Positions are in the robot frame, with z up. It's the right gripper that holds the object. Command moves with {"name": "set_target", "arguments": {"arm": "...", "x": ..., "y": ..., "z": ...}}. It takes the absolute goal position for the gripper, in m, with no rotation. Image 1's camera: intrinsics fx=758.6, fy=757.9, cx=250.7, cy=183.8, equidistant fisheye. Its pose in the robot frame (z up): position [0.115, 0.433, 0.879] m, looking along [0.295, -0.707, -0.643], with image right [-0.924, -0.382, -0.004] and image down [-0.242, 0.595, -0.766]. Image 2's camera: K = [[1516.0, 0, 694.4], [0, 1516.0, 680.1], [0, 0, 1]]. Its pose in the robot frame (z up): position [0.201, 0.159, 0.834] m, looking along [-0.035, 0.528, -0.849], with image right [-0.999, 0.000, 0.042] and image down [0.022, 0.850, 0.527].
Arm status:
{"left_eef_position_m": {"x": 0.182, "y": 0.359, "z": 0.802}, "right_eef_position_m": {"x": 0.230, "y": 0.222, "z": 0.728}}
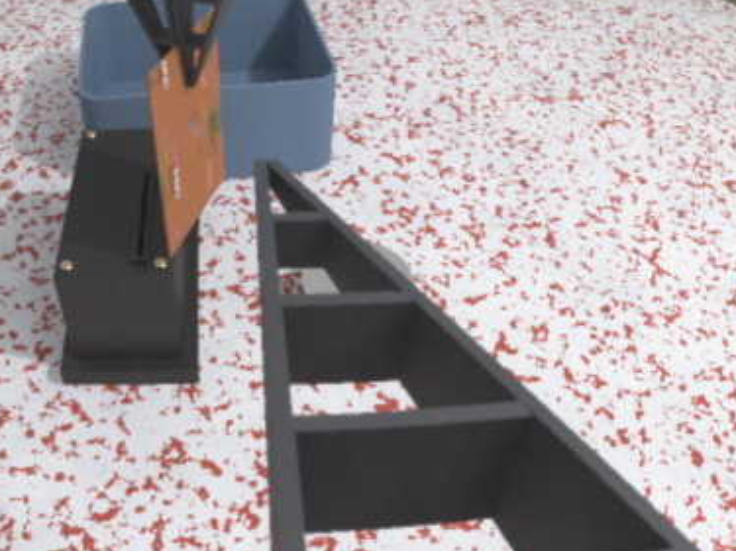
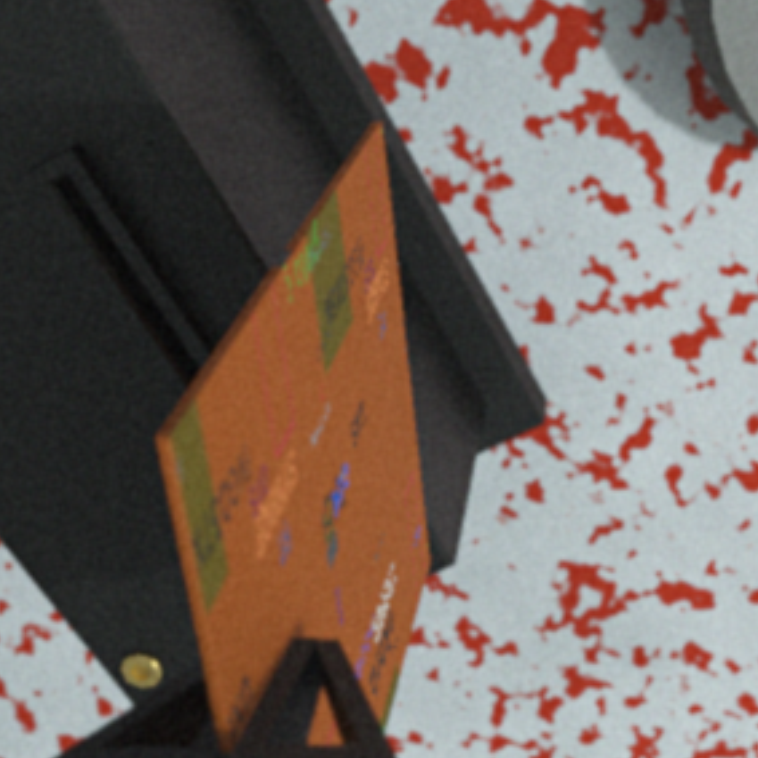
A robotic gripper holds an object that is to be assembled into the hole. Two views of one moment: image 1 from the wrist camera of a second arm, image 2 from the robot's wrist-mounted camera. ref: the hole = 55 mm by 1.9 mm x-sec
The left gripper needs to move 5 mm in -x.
{"name": "set_target", "arguments": {"arm": "left", "x": 0.177, "y": 0.359, "z": 0.802}}
